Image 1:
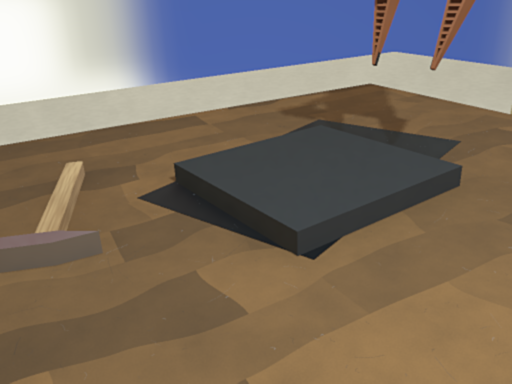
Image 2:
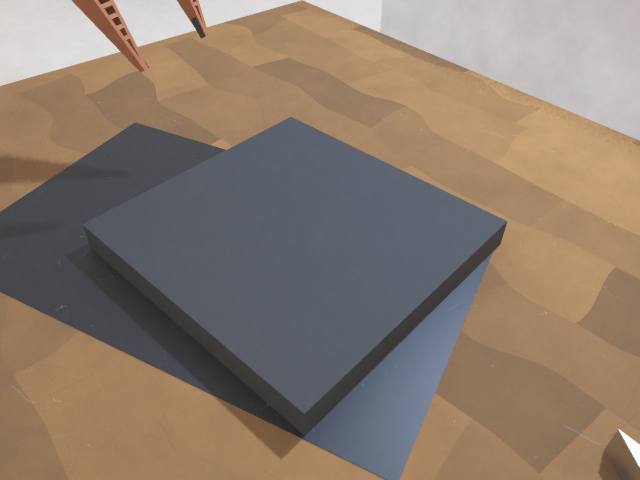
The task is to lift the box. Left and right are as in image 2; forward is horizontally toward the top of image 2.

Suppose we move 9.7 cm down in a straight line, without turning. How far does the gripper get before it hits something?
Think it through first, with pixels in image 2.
Path of the gripper's tip: (176, 52) to (196, 165)
Height above the table: 10.6 cm to 0.9 cm
Nothing is in the way.
Answer: All the way
